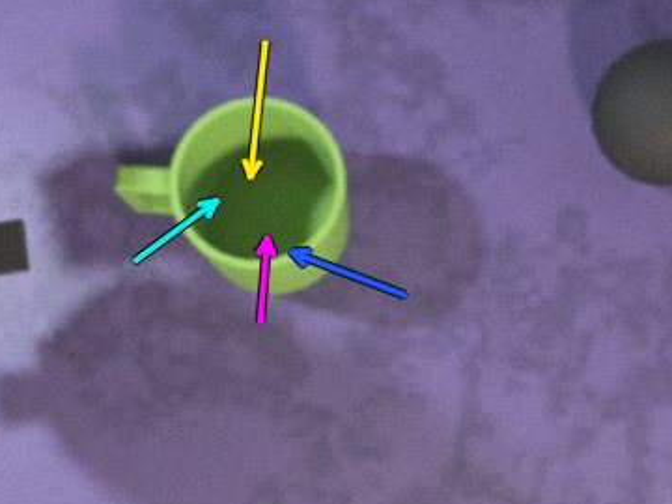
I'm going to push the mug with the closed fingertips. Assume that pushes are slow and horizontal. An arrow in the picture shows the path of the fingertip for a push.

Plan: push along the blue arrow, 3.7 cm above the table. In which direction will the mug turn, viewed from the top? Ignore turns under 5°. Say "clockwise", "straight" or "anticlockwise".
clockwise

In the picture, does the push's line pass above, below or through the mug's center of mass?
Below it

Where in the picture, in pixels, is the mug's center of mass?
(255, 203)

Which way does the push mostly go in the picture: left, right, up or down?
left

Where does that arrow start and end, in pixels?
From (404, 294) to (292, 252)
